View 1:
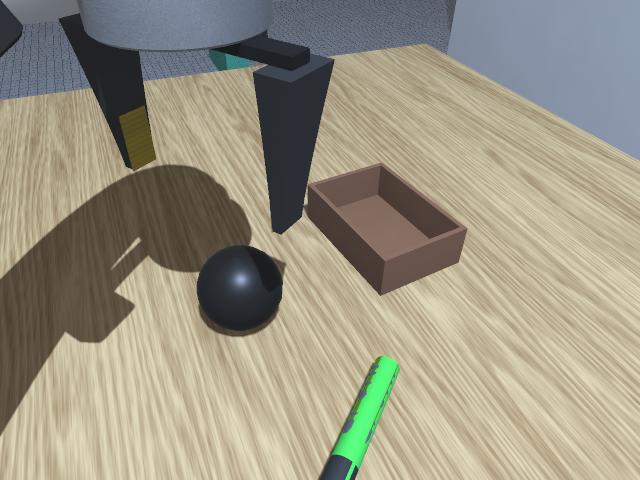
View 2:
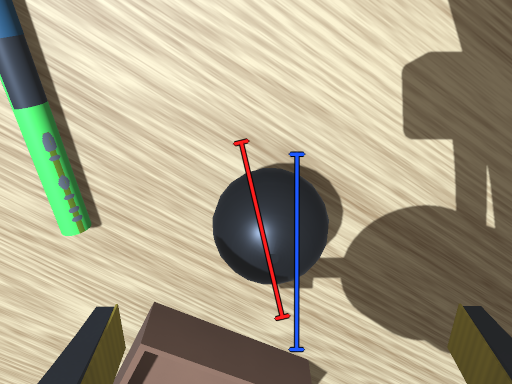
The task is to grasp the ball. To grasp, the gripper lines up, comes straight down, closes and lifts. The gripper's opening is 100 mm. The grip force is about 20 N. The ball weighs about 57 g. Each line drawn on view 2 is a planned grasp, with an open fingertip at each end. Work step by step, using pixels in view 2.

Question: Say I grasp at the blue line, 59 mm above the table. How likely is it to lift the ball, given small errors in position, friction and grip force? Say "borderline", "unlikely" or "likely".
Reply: Open fingertips: [297, 154] and [296, 349]
Way in: clear.
Between the pads: nothing. They close 2 mm short of it.
Answer: unlikely
